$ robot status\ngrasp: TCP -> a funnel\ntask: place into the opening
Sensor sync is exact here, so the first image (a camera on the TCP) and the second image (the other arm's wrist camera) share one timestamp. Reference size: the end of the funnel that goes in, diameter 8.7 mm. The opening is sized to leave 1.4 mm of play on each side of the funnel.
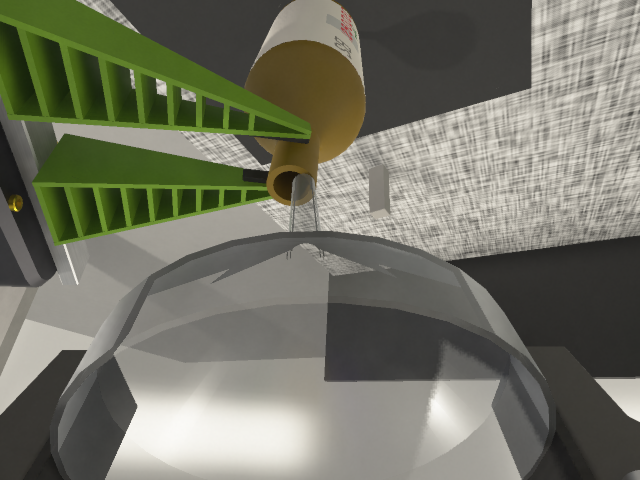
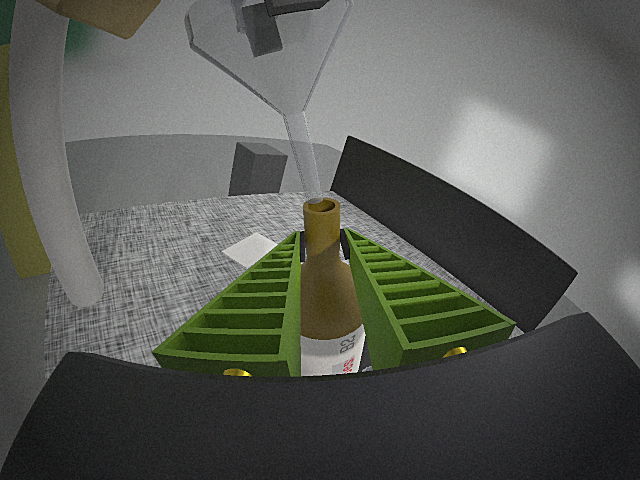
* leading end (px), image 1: [303, 183]
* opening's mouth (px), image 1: [291, 186]
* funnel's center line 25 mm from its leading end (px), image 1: [304, 226]
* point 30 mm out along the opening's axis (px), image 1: [279, 254]
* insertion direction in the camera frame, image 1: [0.04, -0.69, 0.73]
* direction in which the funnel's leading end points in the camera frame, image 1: [-0.05, -0.56, 0.83]
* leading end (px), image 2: [315, 200]
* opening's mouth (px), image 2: [321, 205]
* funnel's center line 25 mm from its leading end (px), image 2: [301, 144]
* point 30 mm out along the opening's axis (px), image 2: [319, 134]
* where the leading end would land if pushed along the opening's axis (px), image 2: [315, 202]
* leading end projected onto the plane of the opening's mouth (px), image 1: [303, 182]

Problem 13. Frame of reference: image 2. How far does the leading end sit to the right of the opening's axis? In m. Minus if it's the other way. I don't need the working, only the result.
-0.003

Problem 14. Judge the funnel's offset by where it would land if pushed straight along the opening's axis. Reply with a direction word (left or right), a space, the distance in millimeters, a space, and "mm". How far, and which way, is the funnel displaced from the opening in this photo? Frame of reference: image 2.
left 3 mm

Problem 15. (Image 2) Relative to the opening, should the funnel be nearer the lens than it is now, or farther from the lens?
Nearer

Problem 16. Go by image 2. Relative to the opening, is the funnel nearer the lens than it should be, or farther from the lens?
Farther

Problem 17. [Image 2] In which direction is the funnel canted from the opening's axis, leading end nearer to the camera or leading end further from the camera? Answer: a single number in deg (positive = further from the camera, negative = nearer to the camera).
-3

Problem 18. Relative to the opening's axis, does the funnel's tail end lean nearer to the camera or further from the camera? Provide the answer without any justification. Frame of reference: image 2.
further

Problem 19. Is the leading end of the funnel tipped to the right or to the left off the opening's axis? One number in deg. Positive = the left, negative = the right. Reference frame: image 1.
4

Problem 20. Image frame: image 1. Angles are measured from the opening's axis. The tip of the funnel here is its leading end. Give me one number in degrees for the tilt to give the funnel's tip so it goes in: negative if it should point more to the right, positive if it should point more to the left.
-4°

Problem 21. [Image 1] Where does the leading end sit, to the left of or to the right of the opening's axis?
right

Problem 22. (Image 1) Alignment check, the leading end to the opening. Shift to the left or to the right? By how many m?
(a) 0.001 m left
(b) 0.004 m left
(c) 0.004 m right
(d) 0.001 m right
b

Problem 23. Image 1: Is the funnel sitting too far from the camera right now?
No

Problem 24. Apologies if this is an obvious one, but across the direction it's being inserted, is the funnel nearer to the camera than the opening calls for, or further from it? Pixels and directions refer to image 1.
nearer
